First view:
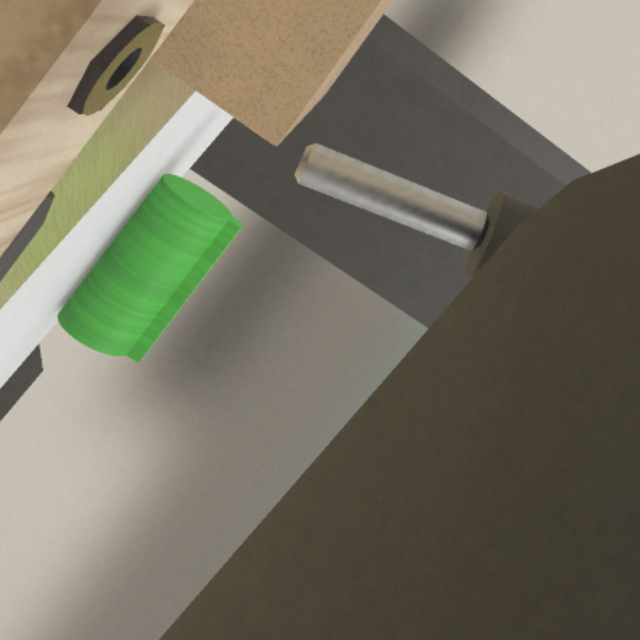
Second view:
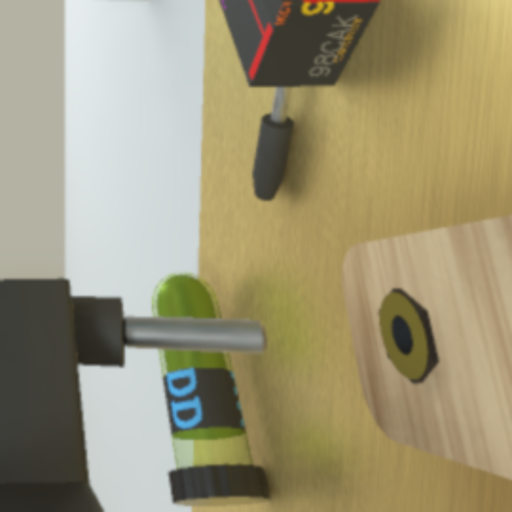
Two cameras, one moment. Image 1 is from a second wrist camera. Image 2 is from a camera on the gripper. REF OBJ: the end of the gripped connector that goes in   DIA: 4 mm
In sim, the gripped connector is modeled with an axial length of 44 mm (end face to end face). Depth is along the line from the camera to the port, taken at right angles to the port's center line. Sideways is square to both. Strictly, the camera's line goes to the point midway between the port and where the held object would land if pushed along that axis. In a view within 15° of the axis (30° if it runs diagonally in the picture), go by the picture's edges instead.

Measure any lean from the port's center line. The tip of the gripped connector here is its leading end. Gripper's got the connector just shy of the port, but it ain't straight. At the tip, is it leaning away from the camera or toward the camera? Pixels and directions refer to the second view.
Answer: Toward
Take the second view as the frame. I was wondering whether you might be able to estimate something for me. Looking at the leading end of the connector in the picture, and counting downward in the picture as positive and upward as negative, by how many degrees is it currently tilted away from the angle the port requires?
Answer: +3.1°
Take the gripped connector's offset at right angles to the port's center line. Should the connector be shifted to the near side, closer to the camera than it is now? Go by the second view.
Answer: Yes
